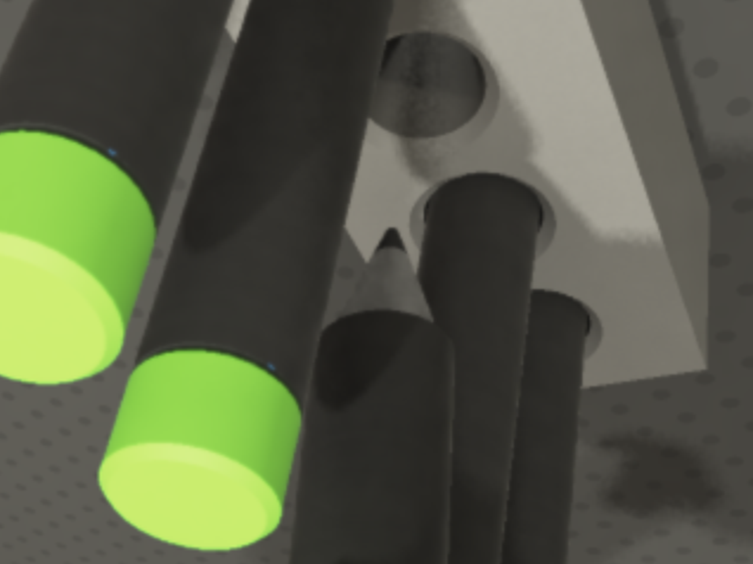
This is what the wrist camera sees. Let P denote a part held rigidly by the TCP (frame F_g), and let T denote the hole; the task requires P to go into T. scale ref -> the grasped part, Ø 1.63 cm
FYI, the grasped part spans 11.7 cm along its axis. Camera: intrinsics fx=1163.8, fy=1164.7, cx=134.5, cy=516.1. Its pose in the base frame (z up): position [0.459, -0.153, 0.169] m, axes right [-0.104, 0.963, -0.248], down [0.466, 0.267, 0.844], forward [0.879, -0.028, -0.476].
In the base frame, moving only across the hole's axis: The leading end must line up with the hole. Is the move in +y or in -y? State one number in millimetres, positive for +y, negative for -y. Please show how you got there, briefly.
Move right ≈ -0.1 mm, along [-0.16, 0.99, 0.00]
Move away from the camera ≈ 0.0 mm, along [0.99, 0.16, 0.00]
y: -0.1 × 0.99 + 0.0 × 0.16 = -0.1 mm
Answer: -0.1

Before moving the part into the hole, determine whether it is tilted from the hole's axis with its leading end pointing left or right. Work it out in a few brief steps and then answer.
Leading end at x=392, y=232
30 mm back along its center line: x=377, y=428
If it were straight, that would be at x=354, y=426
The difference has a component of 23.3 px right
At about 9.04 px/mm, that's 23.3 / 9.04 = 2.6 mm
Its rear end leans asin(2.6 / 30) = 5° that way, so its leading end points left
Answer: left

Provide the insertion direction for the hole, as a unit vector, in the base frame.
[0.00, 0.00, -1.00]

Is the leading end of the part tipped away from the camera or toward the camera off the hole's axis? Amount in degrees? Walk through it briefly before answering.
If it were straight, the part would be seen about 46° from end-on
It's seen about 45° from end-on
Its rear end leans 46 - 45 = 1° toward the camera, so its leading end points away from the camera
Answer: 1 degree away

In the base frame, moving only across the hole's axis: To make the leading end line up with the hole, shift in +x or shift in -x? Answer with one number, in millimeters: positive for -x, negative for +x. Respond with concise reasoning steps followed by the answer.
Move right ≈ -0.1 mm, along [-0.16, 0.99, 0.00]
Move away from the camera ≈ 0.0 mm, along [0.99, 0.16, 0.00]
x: -0.1 × -0.16 + 0.0 × 0.99 = 0.0 mm
Answer: 0.0

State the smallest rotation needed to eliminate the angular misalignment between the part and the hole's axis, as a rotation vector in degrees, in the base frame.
[5, 1, 0]

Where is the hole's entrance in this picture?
x=418, y=97

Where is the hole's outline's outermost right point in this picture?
x=483, y=105

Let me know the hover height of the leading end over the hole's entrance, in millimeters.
25.1

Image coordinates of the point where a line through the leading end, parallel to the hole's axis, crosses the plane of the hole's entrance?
x=418, y=97
